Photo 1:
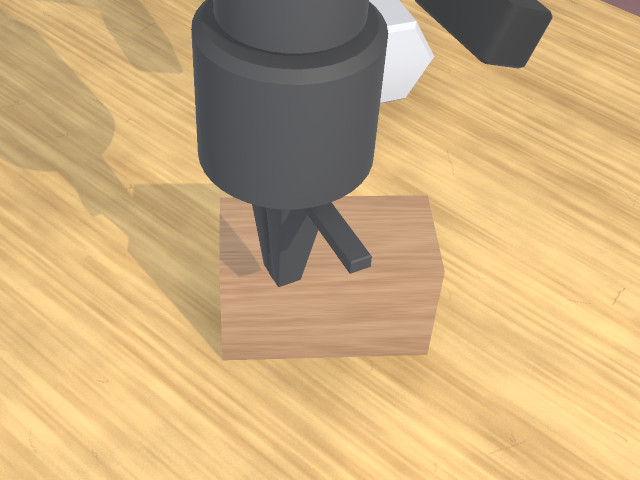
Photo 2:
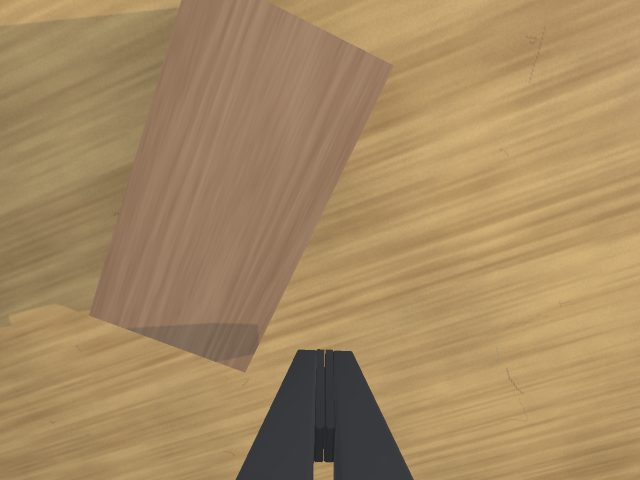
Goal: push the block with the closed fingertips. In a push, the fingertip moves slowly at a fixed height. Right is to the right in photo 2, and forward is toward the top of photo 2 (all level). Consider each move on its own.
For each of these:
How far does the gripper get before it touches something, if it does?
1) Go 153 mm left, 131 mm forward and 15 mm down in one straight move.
All the way
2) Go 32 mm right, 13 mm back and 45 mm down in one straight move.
All the way
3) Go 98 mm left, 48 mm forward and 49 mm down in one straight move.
About 45 mm
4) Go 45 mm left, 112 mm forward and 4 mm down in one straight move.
All the way
